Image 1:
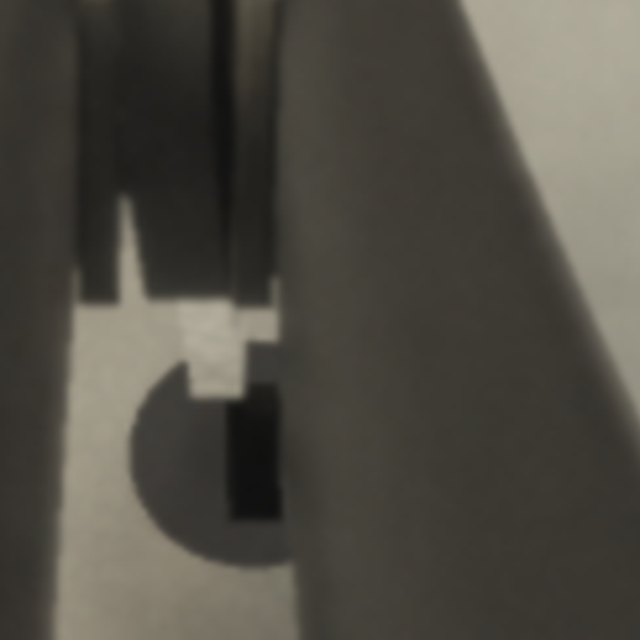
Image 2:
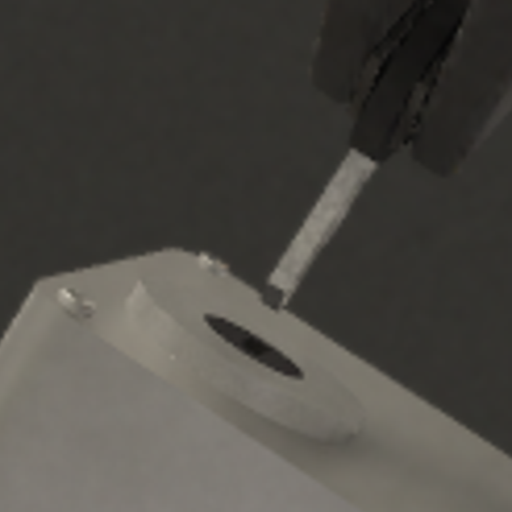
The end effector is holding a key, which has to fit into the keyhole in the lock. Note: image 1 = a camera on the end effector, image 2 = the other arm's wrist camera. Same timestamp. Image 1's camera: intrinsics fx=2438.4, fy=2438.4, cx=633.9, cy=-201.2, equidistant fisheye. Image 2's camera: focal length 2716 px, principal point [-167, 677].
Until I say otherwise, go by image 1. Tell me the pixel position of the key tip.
[220, 353]
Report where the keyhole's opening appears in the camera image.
[253, 452]
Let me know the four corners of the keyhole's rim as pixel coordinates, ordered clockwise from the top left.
[225, 384], [279, 383], [282, 521], [227, 522]
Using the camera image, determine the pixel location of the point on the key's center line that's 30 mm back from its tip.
[184, 51]
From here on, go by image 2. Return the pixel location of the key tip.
[270, 305]
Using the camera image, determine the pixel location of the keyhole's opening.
[254, 346]
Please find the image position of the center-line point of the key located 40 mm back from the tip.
[455, 15]
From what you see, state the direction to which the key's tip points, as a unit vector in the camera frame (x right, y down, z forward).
[-0.48, 0.81, 0.34]
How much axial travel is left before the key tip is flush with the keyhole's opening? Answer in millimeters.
4 mm
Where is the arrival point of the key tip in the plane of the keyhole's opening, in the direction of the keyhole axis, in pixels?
[249, 336]
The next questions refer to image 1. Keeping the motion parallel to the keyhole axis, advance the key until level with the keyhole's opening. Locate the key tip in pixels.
[224, 388]
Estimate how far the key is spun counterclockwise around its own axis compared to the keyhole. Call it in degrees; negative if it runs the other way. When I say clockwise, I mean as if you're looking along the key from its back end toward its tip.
0
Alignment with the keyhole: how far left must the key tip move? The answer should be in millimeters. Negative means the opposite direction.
-1
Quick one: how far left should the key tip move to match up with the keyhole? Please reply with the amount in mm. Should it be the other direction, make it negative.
-1
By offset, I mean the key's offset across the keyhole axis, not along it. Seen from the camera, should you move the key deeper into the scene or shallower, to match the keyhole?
Shallower
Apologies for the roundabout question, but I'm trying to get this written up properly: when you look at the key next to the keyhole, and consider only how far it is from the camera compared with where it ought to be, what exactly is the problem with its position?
It's too far from the camera
